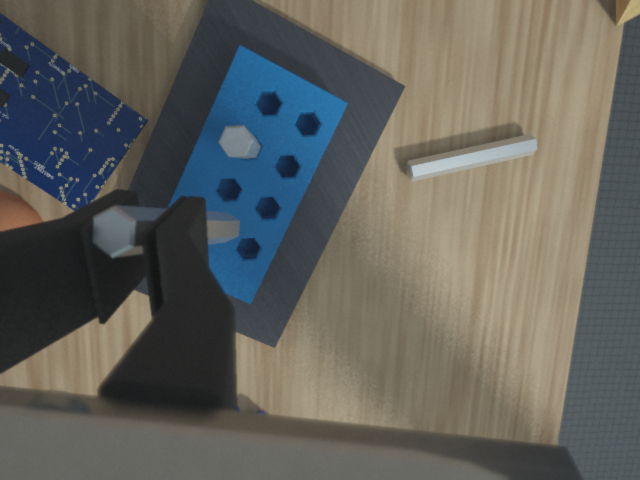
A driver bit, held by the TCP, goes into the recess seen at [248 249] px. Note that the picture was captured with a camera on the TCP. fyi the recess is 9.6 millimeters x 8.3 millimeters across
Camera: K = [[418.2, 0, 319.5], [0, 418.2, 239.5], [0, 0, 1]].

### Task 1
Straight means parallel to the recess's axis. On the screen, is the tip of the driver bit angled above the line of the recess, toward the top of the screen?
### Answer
No
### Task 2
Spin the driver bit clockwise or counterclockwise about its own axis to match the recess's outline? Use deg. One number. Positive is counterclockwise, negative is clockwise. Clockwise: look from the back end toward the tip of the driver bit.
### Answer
-21.8
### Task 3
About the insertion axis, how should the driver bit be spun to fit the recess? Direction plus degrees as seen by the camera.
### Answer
CW 21.8°
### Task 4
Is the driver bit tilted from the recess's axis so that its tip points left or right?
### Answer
Right
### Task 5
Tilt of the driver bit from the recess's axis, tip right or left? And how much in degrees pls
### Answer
Right, 13.2 deg
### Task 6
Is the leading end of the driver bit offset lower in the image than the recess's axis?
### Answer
No
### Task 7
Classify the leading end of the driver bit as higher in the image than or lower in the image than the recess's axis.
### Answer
Higher
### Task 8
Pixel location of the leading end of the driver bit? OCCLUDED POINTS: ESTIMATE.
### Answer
(227, 227)
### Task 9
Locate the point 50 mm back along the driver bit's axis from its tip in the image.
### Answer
(135, 230)
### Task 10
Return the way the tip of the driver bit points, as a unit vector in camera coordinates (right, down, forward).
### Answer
[0.13, -0.04, 0.99]
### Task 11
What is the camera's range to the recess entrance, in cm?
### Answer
16.6 cm
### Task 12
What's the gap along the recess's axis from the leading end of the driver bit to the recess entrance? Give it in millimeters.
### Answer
Unclear when looking along the axis: roughly 21 to 39 mm. A side view would help.
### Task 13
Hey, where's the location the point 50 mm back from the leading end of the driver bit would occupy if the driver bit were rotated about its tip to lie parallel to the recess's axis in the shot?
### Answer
(196, 267)
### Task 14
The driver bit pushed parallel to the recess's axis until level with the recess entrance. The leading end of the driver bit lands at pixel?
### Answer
(237, 214)
